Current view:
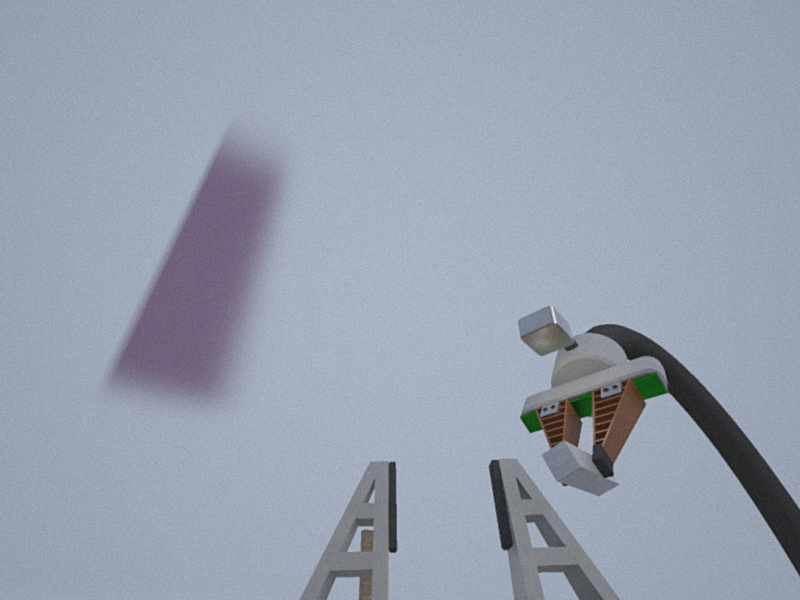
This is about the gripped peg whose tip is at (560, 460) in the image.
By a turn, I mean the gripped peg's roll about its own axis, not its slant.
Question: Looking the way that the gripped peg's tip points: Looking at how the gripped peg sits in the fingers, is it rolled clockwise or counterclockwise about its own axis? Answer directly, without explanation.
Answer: clockwise

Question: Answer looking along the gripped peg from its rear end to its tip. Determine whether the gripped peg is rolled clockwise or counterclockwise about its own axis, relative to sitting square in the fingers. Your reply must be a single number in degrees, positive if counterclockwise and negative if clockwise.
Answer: -17.6

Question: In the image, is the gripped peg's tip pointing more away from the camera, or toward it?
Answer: toward

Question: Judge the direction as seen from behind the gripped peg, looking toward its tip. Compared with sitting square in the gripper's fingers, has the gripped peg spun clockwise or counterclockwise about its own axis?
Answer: clockwise
